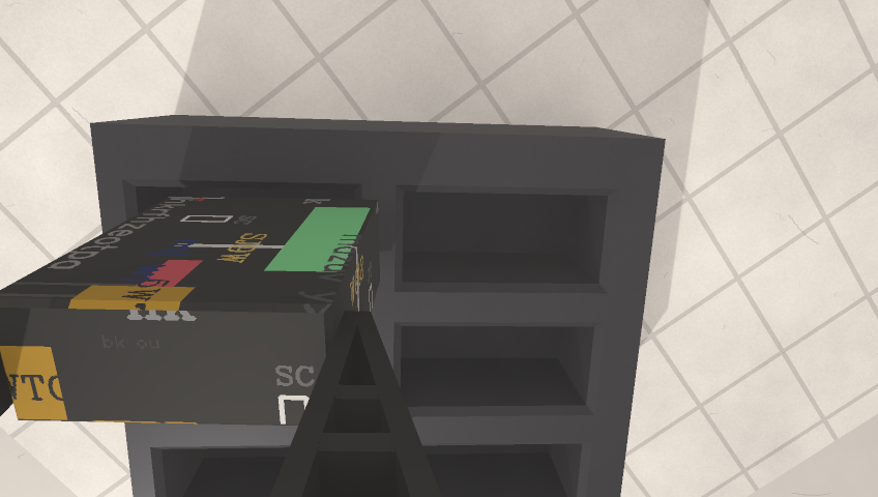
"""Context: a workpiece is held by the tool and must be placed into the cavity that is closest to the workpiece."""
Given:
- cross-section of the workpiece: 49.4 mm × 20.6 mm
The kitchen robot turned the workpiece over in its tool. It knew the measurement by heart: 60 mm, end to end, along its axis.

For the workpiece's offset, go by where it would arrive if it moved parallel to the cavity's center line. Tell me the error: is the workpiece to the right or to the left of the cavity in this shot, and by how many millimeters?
To the right, 8.4 millimeters
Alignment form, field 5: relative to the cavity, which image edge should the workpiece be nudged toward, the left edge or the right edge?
Left edge
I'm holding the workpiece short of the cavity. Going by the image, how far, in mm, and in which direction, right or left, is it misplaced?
8.4 mm, right
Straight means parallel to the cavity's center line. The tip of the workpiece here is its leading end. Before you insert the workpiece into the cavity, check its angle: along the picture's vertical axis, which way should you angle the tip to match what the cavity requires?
Down
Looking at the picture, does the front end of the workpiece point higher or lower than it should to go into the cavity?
higher
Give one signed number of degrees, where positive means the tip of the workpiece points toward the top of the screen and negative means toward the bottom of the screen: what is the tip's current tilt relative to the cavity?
4
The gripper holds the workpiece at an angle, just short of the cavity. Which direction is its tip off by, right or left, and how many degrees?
Right, 5 degrees
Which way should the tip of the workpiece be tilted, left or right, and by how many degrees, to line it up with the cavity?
Left, 5 degrees
